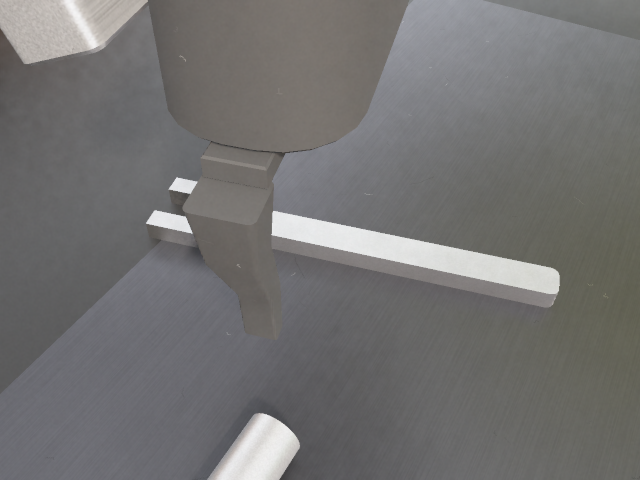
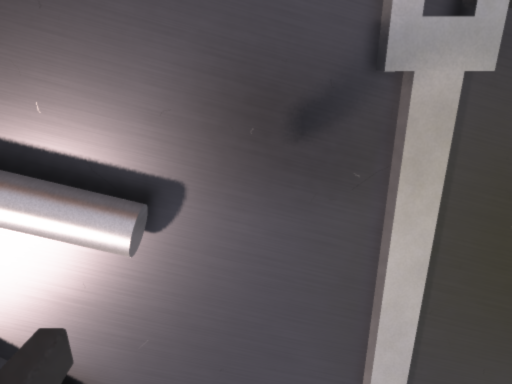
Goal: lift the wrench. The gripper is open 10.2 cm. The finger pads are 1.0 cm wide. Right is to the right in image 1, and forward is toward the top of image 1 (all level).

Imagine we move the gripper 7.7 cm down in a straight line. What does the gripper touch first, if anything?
The steel rod
